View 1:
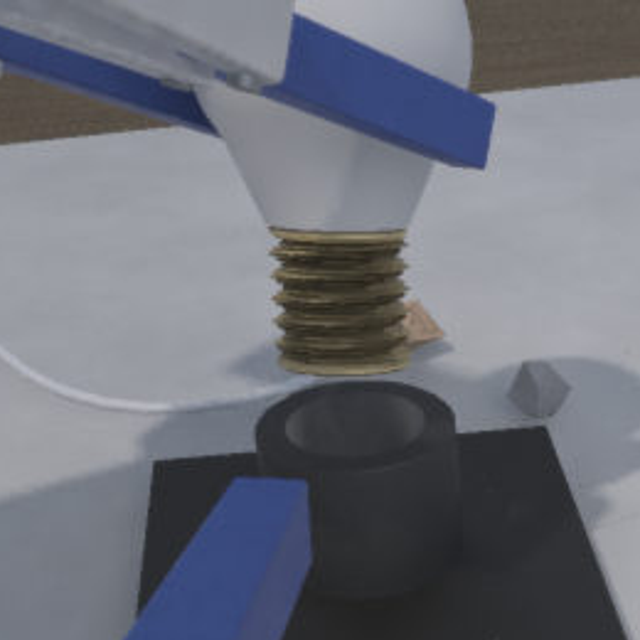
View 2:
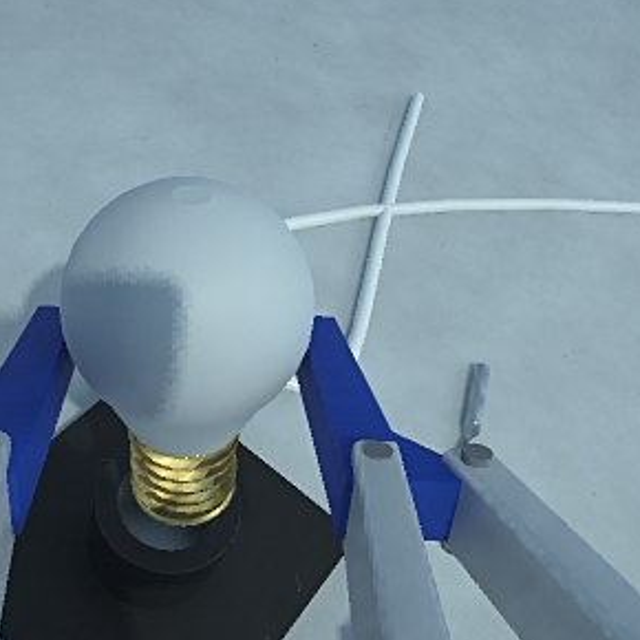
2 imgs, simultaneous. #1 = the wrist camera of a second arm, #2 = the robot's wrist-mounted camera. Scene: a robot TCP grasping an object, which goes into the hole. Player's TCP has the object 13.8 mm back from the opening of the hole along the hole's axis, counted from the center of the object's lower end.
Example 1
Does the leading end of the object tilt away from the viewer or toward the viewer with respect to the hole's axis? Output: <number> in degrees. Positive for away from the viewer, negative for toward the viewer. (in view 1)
-14
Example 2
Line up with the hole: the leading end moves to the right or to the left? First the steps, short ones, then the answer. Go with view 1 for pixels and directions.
Leading end at (344, 364), hole at (355, 422)
Gap along the axis ≈ 13.8 mm
Pushed straight in, it lands at (351, 429)
Its miss has a component of 4.7 px to the left
Scale that way ≈ 5.16 px/mm
Offset = 4.7 / 5.16 = 0.9 mm
=> right
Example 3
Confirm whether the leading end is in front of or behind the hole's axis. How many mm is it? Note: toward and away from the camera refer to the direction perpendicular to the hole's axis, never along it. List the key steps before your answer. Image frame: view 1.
View 1: leading end at (344, 364), hole at (355, 422)
View 2: leading end at (183, 486), hole at (169, 501)
Let g be the gap along the axis, d the offset away from view 1's camera, and s the offset to the right in view 1
s ≈ -0.9 mm
In view 1 it looks 11.1 mm out along the axis: 0.89 g + 0.46 d = 11.1
In view 2 it looks 1.9 mm across the axis (right is positive): -0.92 d + 0.4 s = 1.9
Solving: g = 13.7 mm, d = -2.5 mm
=> 2.5 mm in front
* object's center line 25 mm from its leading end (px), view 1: (338, 229)
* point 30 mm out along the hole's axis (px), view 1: (339, 278)
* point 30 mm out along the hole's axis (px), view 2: (189, 445)
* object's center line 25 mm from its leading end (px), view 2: (185, 416)
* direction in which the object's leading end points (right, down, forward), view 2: [-0.07, 0.73, 0.68]
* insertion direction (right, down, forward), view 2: [-0.23, 0.56, 0.79]
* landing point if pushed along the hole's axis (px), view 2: (174, 509)
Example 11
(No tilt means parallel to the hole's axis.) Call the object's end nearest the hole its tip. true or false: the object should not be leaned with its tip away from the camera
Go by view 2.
false
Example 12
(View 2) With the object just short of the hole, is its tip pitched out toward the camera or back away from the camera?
Out toward the camera
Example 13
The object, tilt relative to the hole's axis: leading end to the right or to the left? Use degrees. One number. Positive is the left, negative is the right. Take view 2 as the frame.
-12
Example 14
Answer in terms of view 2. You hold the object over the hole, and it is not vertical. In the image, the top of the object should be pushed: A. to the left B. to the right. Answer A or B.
B
